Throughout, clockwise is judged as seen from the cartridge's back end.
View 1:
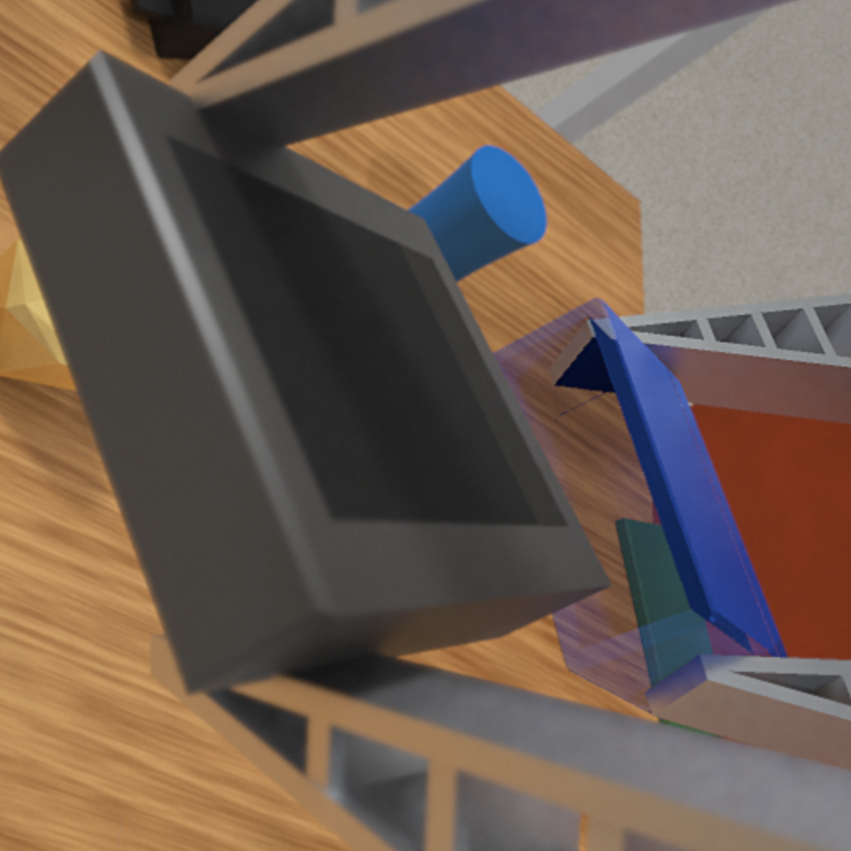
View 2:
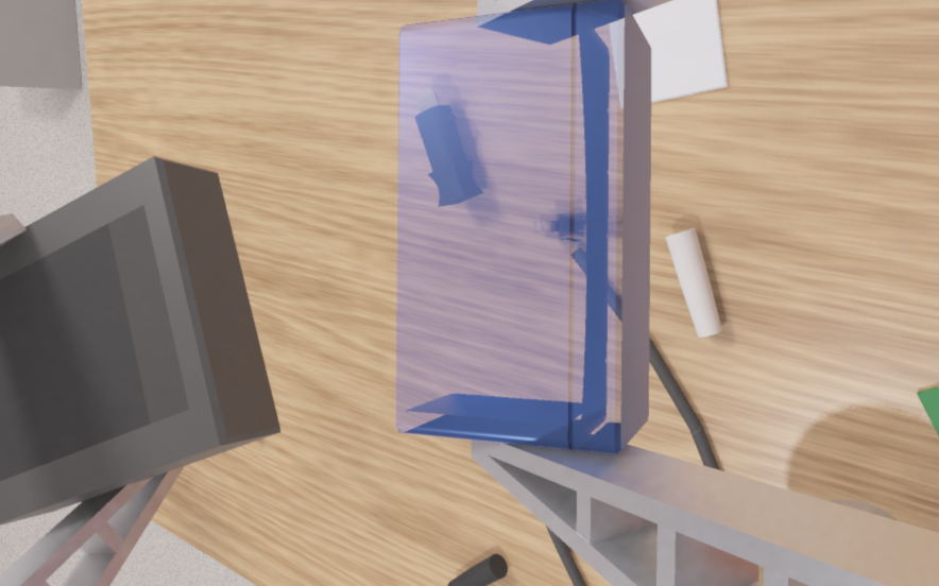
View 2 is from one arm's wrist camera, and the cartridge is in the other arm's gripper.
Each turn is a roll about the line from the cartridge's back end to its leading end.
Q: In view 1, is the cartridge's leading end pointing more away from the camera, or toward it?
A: away

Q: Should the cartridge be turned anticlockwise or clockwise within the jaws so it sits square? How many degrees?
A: clockwise, 31 deg

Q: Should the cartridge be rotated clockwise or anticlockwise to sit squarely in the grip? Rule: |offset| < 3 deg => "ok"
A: clockwise
